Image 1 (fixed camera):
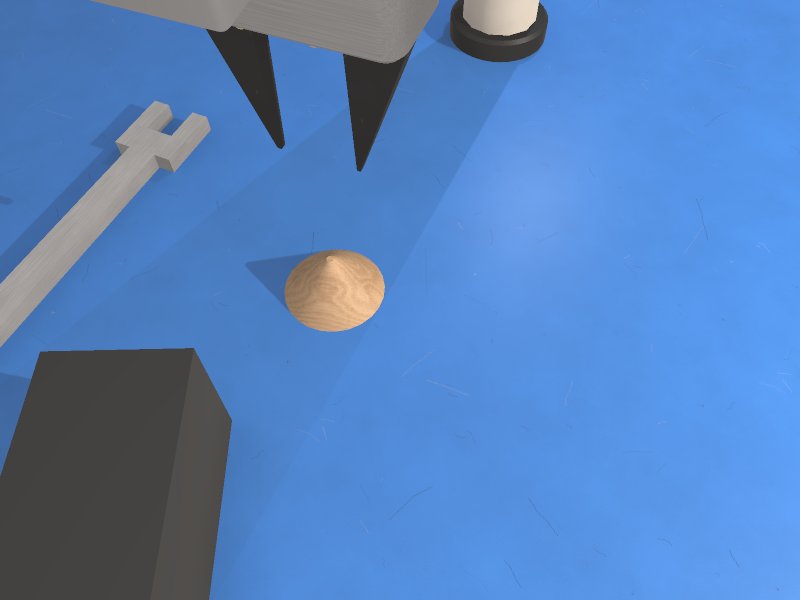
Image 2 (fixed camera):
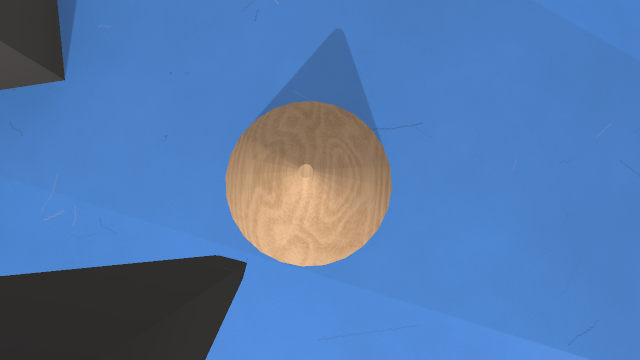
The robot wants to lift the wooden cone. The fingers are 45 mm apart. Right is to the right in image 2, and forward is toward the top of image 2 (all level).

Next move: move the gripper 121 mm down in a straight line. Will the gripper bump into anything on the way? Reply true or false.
true
